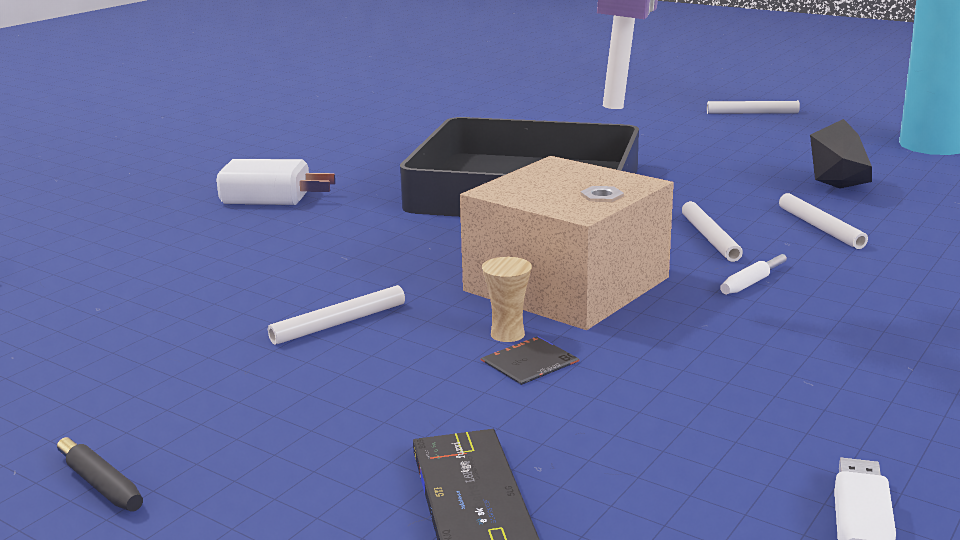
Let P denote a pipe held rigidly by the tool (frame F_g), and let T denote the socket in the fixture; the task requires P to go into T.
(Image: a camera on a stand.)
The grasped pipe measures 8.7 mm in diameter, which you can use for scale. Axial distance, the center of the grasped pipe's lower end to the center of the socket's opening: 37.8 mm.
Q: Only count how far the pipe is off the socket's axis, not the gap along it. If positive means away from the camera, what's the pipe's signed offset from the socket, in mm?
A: +2.0 mm
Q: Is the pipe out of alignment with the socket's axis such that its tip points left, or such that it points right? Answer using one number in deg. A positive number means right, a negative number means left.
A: -6
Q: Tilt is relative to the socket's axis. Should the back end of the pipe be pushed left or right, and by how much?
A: Left, 6°
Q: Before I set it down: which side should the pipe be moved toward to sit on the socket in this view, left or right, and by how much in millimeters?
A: Left, 3.7 millimeters
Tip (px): [612, 106]
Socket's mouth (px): [602, 192]
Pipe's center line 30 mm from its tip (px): [622, 35]
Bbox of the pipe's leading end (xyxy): [602, 103, 623, 109]
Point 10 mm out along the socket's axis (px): [602, 170]
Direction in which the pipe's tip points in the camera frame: [-0.08, 0.92, 0.40]
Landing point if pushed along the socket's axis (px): [610, 190]
